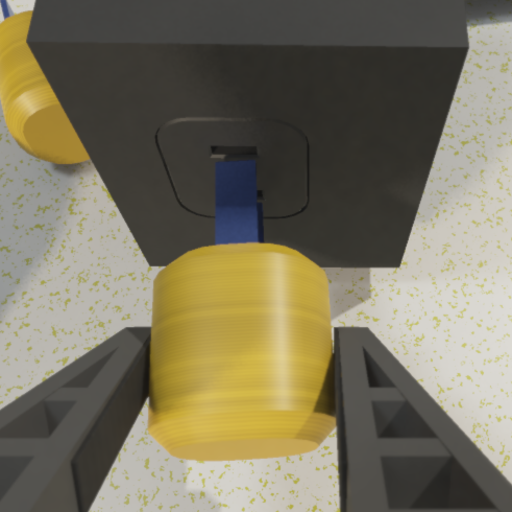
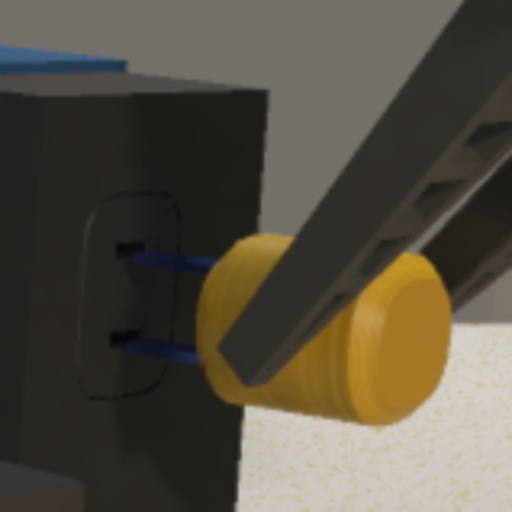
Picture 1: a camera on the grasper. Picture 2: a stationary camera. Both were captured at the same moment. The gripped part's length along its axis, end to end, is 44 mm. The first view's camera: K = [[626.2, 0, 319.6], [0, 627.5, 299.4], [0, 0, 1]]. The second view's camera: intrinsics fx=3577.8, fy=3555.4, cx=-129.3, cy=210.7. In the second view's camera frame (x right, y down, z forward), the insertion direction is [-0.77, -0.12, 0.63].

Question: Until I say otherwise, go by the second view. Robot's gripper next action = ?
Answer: Swing the gripped part's tail end 4° toward the viewer, pivoting on its tip. Shift the gripped part 0.6 mm toward the top of the picture. Then guide it straight in.
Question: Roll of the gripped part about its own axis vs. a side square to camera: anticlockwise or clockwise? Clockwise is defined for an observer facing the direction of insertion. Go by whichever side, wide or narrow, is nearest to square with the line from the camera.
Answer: anticlockwise
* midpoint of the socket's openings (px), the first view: (238, 174)
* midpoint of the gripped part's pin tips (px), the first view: (240, 184)
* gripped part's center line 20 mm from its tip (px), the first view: (242, 294)
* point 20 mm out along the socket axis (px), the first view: (231, 284)
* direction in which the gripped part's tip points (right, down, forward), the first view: [-0.06, -0.92, 0.38]
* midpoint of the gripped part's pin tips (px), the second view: (138, 301)
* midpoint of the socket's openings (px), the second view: (129, 295)
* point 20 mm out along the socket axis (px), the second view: (246, 314)
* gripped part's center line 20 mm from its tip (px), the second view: (261, 319)
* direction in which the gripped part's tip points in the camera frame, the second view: [-0.81, -0.12, 0.58]
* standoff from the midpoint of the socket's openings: 1.4 mm
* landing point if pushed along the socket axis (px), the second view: (130, 299)
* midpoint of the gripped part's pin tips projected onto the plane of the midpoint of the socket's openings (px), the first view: (240, 177)
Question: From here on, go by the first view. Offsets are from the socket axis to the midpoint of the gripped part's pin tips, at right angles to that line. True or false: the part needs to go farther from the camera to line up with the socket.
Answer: False
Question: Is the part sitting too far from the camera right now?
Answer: Yes
